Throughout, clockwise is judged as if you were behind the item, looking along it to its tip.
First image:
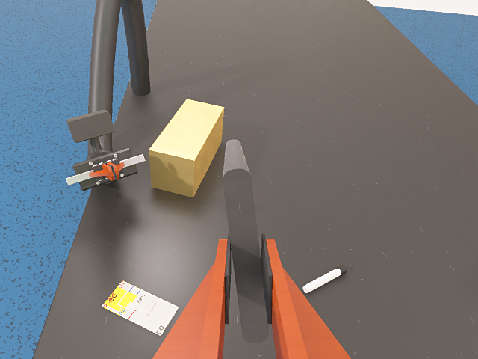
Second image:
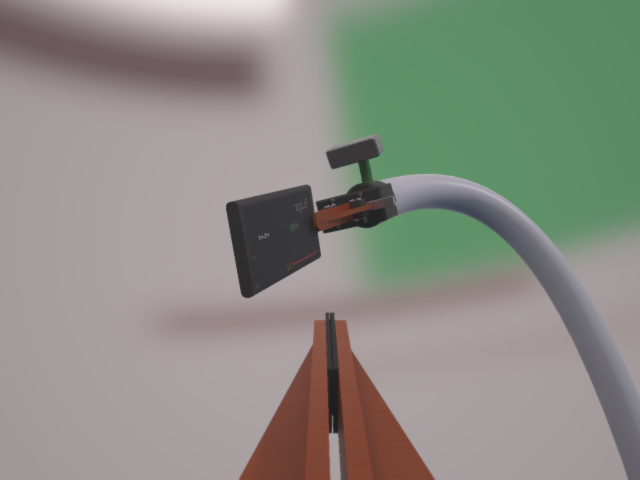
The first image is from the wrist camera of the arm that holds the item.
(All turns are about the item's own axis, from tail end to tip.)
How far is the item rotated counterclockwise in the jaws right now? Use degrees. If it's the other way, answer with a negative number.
7
